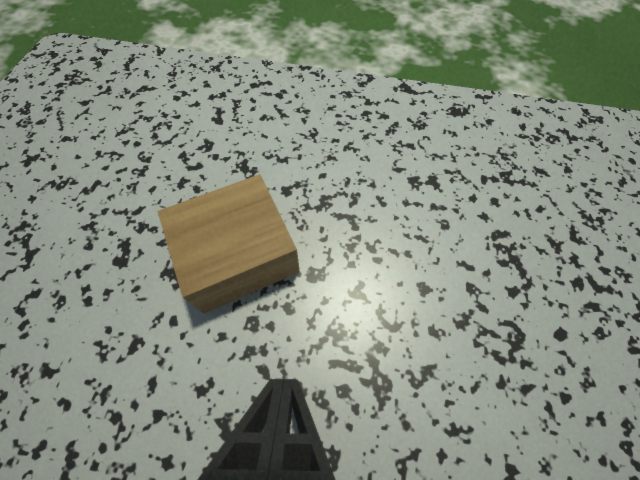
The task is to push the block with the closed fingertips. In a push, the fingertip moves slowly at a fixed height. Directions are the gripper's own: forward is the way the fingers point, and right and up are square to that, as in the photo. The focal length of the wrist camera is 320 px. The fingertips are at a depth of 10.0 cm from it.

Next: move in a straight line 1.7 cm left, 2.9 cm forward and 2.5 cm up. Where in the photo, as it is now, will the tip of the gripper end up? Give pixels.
(244, 272)

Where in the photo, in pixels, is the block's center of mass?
(232, 243)

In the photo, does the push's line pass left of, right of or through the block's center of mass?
Through it

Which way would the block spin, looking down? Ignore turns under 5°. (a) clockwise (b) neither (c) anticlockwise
b
